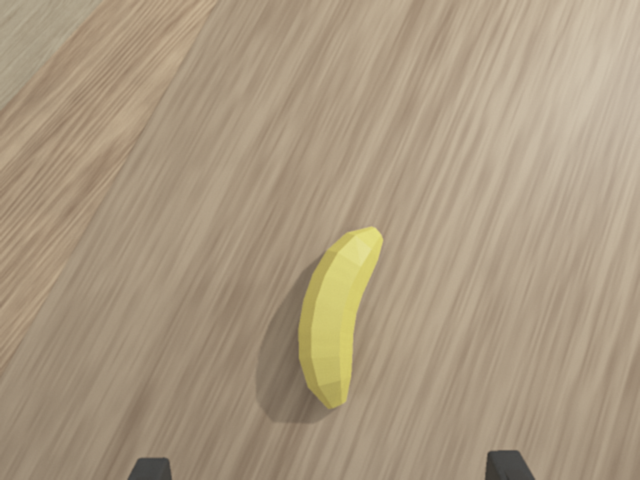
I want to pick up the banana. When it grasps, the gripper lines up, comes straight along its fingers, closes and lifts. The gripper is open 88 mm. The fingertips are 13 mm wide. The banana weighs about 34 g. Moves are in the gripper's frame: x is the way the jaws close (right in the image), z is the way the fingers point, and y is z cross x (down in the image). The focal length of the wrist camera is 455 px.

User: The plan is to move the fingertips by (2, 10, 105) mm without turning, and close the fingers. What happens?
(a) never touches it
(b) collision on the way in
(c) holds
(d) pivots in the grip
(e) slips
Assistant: c
